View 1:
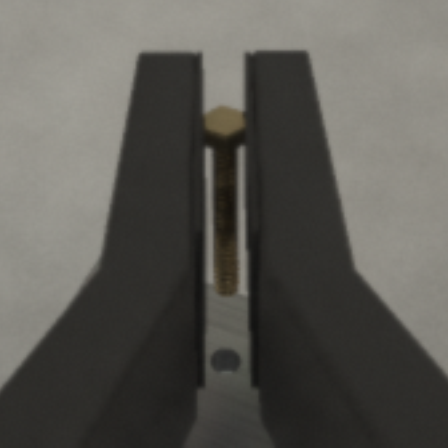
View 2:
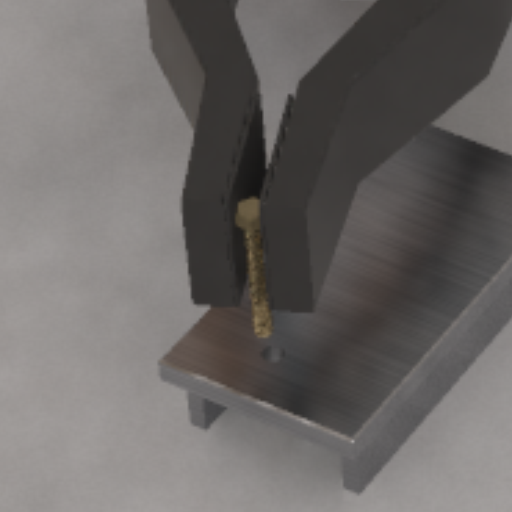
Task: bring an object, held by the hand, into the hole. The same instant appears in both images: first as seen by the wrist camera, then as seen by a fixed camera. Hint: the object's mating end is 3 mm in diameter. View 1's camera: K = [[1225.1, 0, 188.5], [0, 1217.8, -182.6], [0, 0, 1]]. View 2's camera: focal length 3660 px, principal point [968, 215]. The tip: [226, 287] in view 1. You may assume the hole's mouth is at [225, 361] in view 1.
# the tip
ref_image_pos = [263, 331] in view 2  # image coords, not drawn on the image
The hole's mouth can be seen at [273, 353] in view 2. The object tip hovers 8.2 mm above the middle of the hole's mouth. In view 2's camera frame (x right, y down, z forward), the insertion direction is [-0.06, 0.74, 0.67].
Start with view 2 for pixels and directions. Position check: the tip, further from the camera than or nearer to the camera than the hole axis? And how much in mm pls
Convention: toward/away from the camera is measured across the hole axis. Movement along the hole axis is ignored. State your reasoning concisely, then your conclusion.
View 2: tip at [263, 331], hole at [273, 353]
View 1: tip at [226, 287], hole at [225, 361]
Let g be the gap along the axis, d the offset away from view 2's camera, and s the offset to the right in view 2
s ≈ -1.1 mm
In view 2 it looks 3.6 mm out along the axis: 0.71 g + 0.7 d = 3.6
In view 1 it looks 7.8 mm out along the axis: 0.61 g - 0.77 d - 0.19 s = 7.8
Solving: g = 8.3 mm, d = -3.3 mm
Final answer: Nearer, 3.3 mm

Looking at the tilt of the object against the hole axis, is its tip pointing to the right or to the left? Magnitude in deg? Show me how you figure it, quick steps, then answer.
Tip at [263, 331]
20 mm back along its center line: [254, 235]
If it were straight, that would be at [254, 235]
The difference has a component of 0.0 px to the left
At about 6.78 px/mm, that's 0.0 / 6.78 = 0.0 mm
Its top leans asin(0.0 / 20) = 0° that way
Final answer: 0°

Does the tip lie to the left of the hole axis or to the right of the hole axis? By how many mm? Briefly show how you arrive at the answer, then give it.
Tip at [263, 331], hole at [273, 353]
Gap along the axis ≈ 8.2 mm
Pushed straight in, it lands at [267, 369]
Its miss has a component of 7.2 px to the left
Scale that way ≈ 6.54 px/mm
Offset = 7.2 / 6.54 = 1.1 mm
Final answer: Left, 1.1 mm
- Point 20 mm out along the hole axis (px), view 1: [223, 238]
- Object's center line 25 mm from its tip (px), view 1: [224, 124]
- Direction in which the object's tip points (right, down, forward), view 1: [0.02, 0.88, 0.47]
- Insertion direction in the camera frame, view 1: [0.02, 0.88, 0.47]
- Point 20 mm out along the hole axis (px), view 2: [264, 260]
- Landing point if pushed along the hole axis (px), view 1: [227, 335]
